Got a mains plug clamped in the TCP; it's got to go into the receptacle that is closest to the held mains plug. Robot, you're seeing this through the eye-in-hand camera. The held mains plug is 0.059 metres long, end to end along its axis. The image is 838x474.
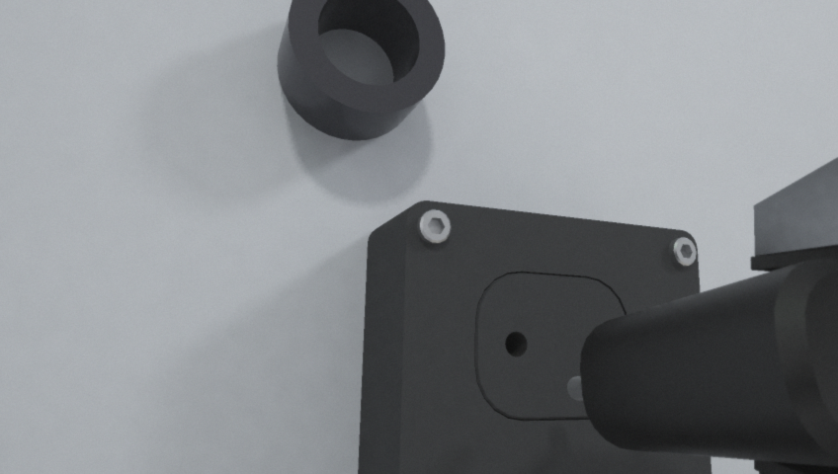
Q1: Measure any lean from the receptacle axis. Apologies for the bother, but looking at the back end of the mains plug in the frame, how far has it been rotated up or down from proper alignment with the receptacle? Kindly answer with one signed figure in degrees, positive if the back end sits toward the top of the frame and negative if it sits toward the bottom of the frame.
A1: +7°
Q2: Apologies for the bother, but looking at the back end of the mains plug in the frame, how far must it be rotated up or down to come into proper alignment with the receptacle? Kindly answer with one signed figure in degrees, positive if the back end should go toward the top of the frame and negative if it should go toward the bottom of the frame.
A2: -7°
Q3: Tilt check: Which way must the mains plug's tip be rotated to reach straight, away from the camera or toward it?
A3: The tip must be rotated 7° toward the camera.
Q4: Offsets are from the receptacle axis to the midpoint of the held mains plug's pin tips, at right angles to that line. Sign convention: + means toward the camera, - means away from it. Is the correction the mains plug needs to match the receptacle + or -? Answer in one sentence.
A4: The correction is +.
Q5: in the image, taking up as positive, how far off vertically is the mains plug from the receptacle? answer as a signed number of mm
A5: -8 mm
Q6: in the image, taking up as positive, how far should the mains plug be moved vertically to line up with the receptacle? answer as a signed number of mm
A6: +8 mm
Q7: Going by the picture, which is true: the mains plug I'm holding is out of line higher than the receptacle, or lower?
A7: lower
